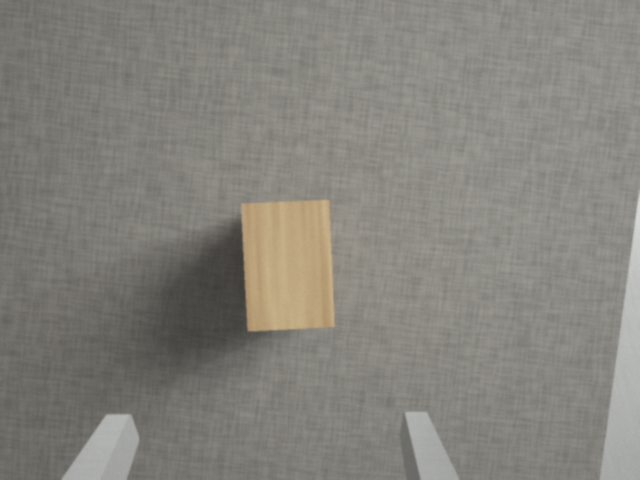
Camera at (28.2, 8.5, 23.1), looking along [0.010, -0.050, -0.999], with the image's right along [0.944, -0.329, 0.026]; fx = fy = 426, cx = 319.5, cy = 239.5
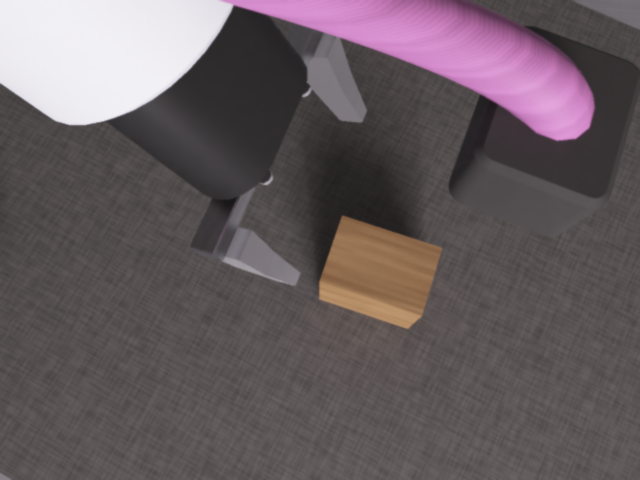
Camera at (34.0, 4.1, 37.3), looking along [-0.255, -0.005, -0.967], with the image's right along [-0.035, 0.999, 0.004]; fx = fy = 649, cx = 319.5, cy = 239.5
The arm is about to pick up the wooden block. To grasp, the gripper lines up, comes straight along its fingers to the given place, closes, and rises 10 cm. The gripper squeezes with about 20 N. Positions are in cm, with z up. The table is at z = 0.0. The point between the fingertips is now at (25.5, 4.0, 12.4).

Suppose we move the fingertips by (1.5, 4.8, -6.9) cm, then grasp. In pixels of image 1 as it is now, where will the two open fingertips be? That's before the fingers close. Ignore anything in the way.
(196, 225) and (362, 226)

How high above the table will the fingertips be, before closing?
5.5 cm

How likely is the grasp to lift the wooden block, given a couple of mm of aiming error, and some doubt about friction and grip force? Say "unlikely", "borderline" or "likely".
unlikely
